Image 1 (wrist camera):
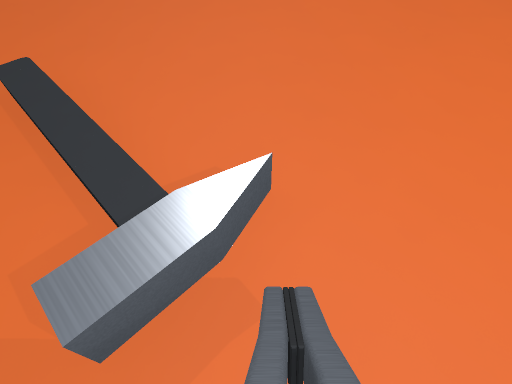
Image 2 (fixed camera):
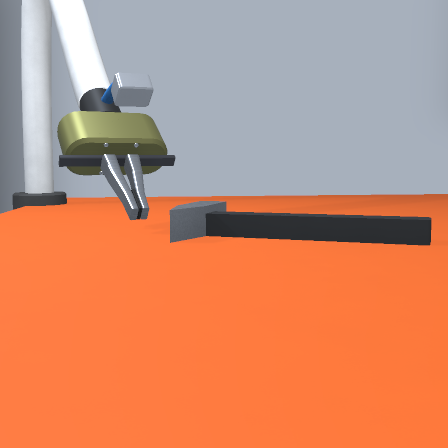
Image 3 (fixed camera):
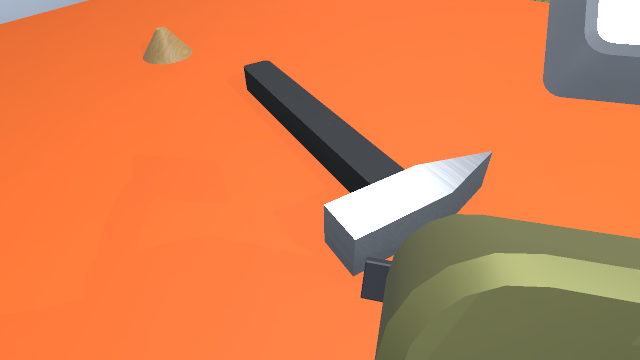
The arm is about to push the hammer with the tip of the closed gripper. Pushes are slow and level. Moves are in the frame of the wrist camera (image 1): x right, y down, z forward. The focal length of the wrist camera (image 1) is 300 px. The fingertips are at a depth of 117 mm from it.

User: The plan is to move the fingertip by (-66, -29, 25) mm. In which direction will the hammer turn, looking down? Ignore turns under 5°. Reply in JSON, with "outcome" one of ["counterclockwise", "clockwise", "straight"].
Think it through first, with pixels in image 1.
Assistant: The push goes from (287, 305) to (142, 222).
In image 1, it goes mostly left.
The center of mass is at (153, 233). Projected to the push's height, it's at (149, 227).
The push's line passes through the center of mass.
Pushing left, through the center of mass, slides it with almost no turn.
Answer: {"outcome": "straight"}
